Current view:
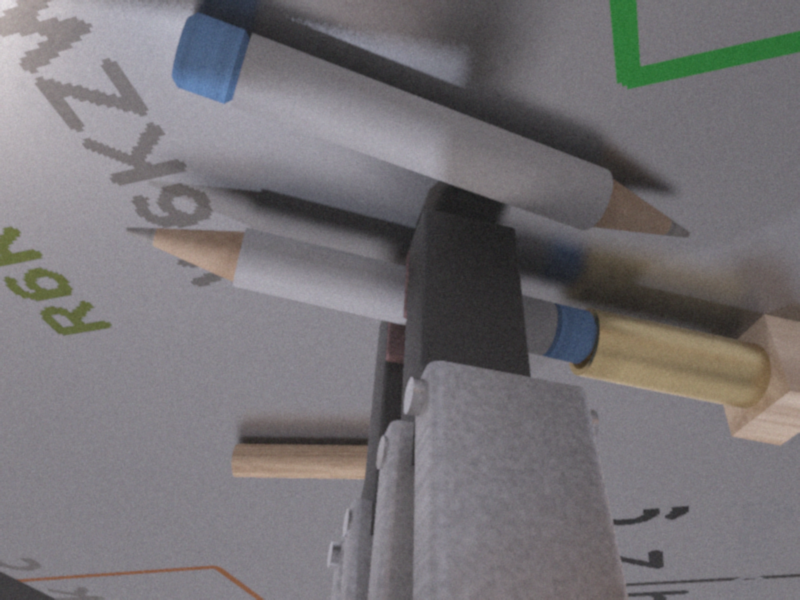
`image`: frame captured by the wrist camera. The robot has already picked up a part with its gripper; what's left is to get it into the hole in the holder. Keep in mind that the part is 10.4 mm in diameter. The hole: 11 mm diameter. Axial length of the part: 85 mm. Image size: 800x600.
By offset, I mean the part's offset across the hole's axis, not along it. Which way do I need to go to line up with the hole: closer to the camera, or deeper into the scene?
Deeper into the scene.
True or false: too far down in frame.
False
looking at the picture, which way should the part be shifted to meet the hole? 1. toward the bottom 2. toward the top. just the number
1
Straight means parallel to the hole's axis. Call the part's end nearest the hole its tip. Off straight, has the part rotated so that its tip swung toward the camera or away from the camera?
Away from the camera
